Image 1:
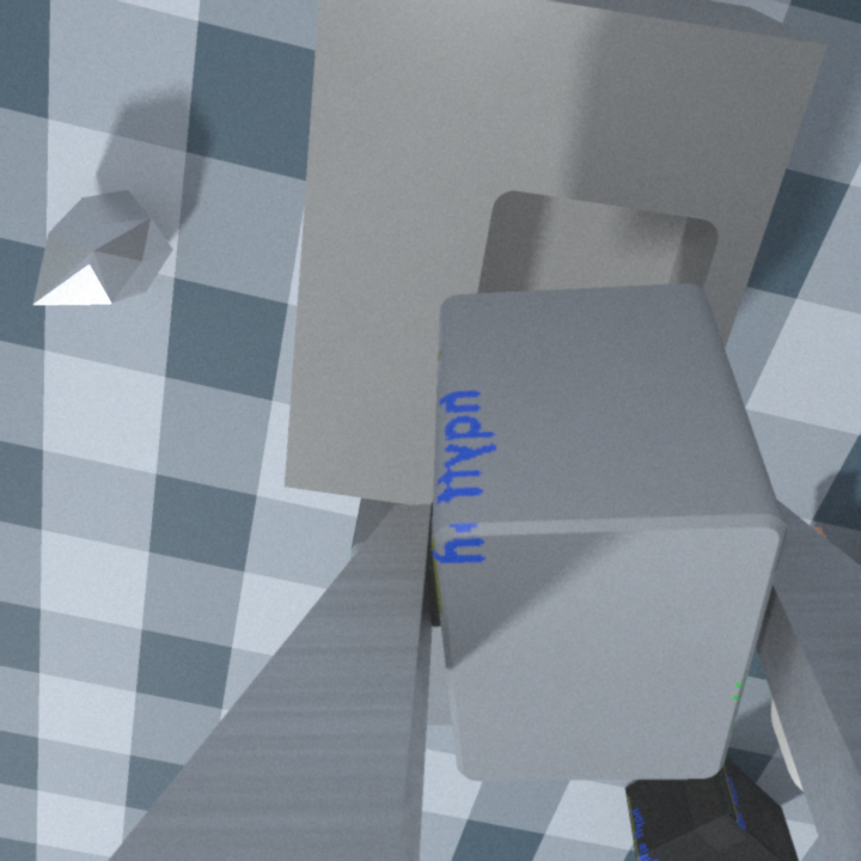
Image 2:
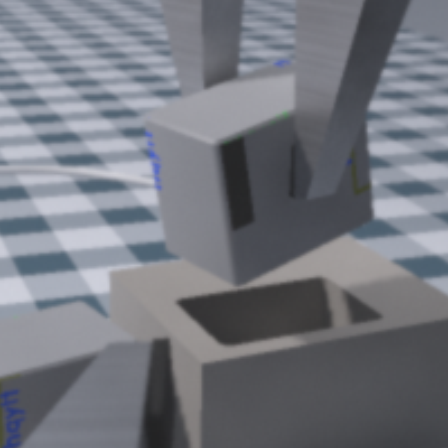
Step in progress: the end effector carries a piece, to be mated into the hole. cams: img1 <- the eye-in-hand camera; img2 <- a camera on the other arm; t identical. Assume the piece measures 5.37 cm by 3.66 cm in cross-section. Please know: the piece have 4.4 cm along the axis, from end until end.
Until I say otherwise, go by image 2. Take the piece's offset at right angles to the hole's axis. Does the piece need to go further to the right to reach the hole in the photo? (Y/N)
Y
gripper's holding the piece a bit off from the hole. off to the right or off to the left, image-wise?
to the left
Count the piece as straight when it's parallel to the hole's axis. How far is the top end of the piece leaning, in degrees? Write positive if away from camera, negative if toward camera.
-8°
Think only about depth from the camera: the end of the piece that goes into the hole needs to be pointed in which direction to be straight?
Toward the camera
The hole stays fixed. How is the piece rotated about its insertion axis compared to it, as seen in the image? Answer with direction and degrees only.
counterclockwise 12 degrees
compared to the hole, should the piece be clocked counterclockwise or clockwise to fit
clockwise
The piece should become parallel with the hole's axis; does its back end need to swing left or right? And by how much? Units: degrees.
right, 8 deg
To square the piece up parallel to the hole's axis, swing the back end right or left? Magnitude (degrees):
right, 8 deg
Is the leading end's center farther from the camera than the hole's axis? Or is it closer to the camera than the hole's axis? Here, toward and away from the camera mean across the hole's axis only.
farther
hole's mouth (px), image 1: [573, 355]
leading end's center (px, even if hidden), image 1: [567, 430]
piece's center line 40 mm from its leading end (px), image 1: [593, 647]
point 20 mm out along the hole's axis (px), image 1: [584, 411]
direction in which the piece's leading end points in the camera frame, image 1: [0.03, -0.67, 0.74]
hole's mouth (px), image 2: [277, 308]
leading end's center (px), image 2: [270, 235]
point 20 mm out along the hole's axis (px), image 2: [280, 247]
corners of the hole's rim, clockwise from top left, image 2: [171, 299], [324, 275], [387, 318], [223, 347]
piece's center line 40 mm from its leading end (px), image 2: [254, 110]
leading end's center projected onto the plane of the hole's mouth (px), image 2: [267, 306]
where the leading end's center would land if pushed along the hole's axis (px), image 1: [556, 363]
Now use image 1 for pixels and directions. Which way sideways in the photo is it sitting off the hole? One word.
left
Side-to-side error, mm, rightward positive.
-3 mm
